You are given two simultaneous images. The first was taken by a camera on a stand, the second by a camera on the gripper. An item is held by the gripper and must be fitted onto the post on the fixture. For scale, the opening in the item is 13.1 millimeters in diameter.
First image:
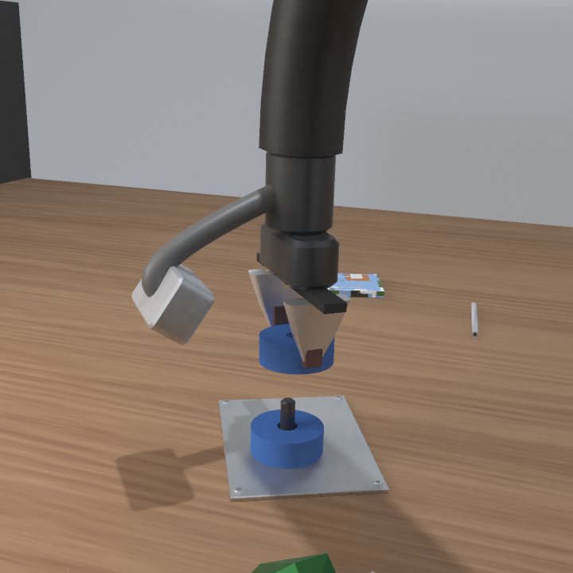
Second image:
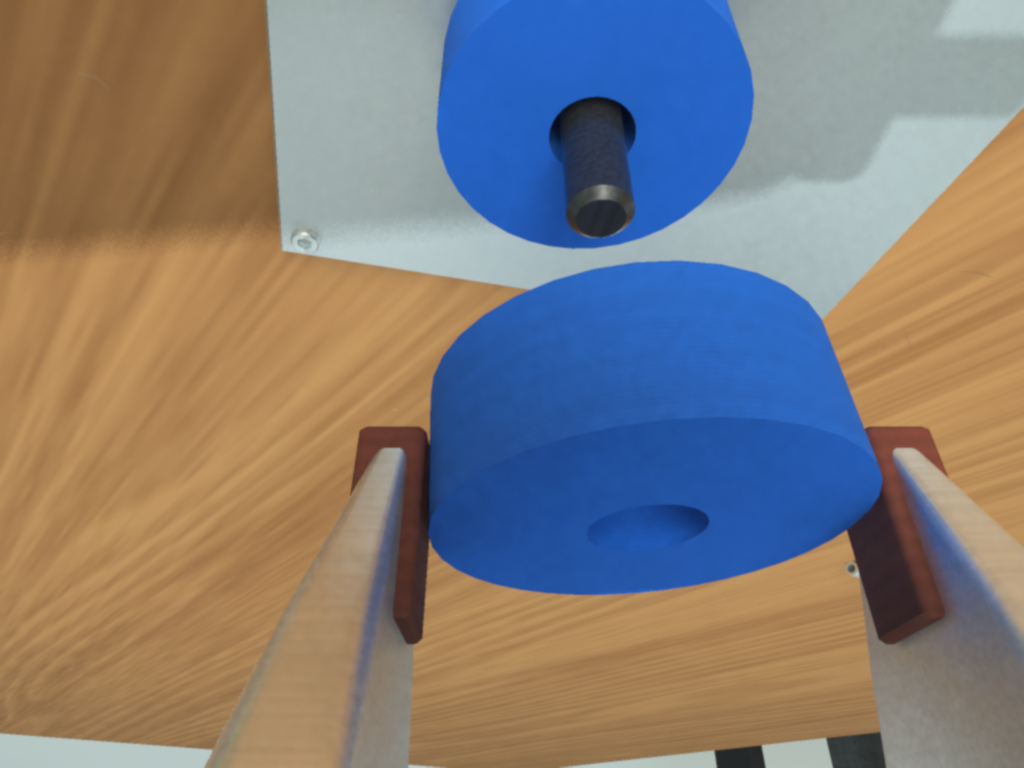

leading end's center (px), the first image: (296, 361)
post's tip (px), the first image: (288, 399)
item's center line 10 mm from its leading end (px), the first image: (296, 346)
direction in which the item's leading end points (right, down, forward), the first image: [-0.02, 0.97, 0.25]
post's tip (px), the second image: (601, 219)
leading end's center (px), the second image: (624, 394)
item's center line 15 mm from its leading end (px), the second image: (643, 509)
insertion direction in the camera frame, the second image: [0.00, -0.83, 0.56]
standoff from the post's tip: 25.1 mm
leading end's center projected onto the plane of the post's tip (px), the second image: (608, 247)
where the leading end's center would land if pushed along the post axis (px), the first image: (295, 397)
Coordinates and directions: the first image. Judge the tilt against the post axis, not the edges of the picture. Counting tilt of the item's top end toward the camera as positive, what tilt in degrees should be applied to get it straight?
3°
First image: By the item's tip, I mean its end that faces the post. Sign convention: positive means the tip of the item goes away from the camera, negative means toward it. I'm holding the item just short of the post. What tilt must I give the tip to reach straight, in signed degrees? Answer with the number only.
3
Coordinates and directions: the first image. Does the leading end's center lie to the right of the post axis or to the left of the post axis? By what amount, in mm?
right, 4.3 mm
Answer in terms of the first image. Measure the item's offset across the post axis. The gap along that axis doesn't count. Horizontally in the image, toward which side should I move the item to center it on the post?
The left.
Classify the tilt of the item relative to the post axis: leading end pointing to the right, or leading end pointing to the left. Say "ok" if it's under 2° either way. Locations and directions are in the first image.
ok
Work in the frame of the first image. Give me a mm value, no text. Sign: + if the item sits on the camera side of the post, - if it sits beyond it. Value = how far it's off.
-3.4
